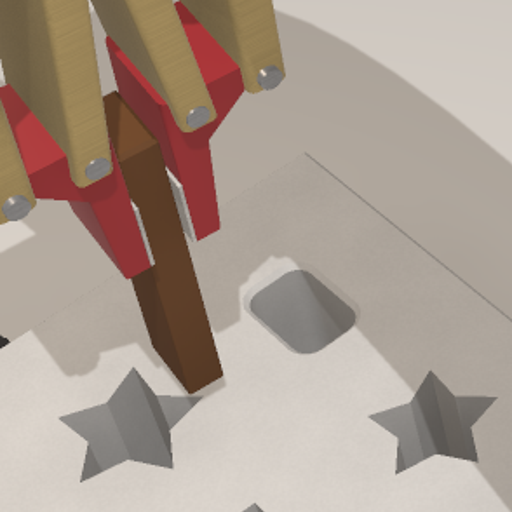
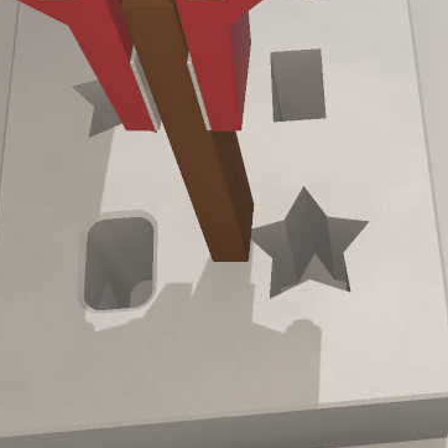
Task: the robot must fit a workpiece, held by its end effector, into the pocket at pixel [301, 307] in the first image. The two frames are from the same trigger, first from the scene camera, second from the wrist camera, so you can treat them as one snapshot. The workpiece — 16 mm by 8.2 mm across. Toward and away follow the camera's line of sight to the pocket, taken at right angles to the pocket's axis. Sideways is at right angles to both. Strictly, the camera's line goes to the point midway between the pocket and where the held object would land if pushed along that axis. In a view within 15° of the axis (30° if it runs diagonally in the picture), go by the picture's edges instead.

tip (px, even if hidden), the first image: (188, 362)
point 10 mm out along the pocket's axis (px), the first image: (292, 277)
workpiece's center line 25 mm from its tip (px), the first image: (167, 293)
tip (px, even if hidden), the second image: (234, 233)
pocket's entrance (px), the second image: (117, 260)
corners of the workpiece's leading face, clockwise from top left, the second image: (222, 207), (251, 207), (246, 261), (216, 261)
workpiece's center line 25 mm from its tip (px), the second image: (214, 169)
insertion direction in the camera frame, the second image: [-0.01, 0.41, 0.91]
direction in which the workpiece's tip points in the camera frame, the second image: [0.00, 0.50, 0.87]
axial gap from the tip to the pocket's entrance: 7.3 mm
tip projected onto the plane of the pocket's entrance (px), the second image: (239, 246)
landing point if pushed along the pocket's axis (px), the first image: (196, 383)
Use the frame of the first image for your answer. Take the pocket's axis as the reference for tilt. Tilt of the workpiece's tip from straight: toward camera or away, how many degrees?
Away, 6°
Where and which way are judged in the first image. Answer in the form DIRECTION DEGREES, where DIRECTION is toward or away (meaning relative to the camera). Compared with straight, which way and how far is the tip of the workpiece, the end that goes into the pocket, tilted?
away 6
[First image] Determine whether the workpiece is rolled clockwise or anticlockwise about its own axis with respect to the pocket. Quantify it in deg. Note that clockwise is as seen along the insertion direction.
clockwise, 5 deg
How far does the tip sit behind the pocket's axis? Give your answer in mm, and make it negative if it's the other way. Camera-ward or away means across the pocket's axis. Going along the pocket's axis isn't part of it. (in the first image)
-11.6
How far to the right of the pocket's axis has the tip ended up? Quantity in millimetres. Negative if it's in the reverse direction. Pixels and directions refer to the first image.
-26.3
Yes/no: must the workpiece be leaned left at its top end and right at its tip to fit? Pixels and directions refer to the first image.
yes
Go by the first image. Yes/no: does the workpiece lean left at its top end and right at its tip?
no
